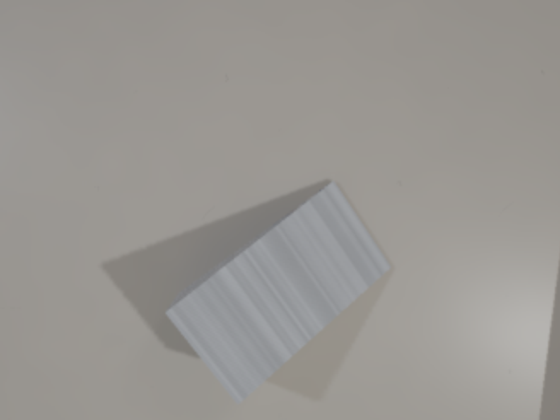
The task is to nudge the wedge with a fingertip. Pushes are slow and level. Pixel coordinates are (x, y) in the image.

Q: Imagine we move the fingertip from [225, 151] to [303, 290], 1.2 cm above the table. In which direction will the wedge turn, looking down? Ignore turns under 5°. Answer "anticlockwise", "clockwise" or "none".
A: clockwise
